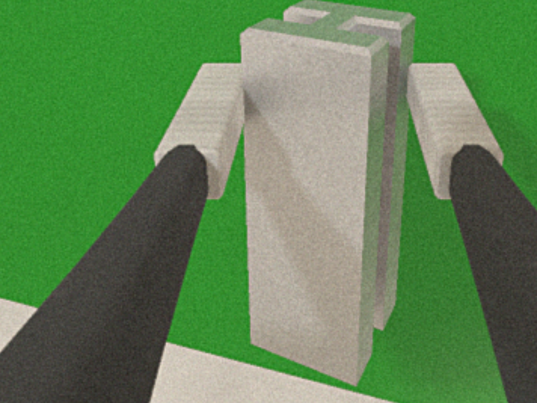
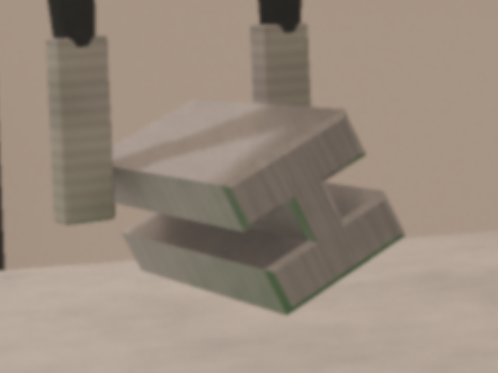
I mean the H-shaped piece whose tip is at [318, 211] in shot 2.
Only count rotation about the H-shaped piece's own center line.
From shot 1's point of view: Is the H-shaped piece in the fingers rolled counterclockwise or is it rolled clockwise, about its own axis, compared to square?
clockwise
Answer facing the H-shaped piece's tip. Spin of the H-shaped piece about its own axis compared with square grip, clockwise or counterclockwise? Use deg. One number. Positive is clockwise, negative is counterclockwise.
-25
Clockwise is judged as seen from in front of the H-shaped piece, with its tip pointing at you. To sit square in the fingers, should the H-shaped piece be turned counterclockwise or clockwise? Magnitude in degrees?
clockwise, 25°
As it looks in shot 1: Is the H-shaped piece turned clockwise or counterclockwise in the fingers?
clockwise
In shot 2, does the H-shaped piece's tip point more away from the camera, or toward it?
toward
